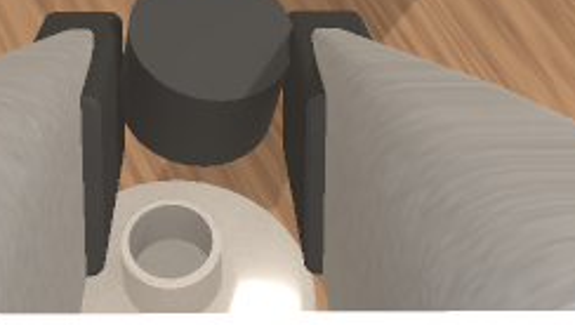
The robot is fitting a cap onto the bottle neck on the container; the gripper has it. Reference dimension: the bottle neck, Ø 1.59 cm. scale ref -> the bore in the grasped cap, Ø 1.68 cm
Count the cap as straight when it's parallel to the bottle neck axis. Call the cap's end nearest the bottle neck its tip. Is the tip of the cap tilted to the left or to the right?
The tip is tilted to the left.
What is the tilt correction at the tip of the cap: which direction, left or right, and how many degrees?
Right, 8°
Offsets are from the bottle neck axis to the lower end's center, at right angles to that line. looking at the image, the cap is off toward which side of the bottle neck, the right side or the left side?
the right side
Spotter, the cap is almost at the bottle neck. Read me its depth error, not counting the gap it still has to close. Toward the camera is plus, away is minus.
-3.0 mm
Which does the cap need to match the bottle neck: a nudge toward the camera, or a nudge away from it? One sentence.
It needs a nudge toward the camera.
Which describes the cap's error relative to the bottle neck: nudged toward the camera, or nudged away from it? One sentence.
It's nudged away from the camera.
